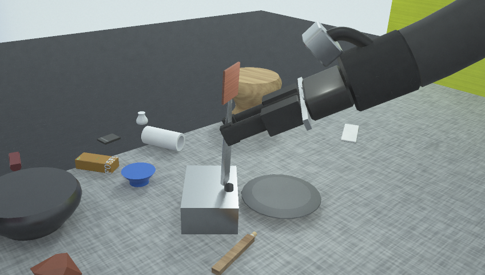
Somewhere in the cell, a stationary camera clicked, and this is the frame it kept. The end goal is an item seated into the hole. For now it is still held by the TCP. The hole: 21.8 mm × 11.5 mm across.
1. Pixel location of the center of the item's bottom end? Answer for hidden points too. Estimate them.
(224, 183)

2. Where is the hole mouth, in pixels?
(228, 187)

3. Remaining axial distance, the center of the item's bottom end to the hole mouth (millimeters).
4 mm

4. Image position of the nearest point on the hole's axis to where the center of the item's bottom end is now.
(228, 184)

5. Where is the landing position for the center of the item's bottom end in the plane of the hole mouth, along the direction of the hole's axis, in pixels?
(224, 186)

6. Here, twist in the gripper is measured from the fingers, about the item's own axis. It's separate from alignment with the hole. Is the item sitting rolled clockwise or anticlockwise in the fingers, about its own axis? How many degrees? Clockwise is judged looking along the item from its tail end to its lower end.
Hard to tell from this view: somewhere between 52 degrees clockwise and 17 degrees clockwise. I'd look again from closer, or from another side.

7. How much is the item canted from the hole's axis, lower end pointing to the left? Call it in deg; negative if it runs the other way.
2

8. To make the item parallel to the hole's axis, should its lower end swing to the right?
Yes

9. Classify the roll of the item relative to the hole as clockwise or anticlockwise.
Clockwise

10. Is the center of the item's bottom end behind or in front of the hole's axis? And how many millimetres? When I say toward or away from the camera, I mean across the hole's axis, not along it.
Unclear from this view: somewhere between 2 mm in front and 8 mm behind. I'd look again from closer, or from another side.

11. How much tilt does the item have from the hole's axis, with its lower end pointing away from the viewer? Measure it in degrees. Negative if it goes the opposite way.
8

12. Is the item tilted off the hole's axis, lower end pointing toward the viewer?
No
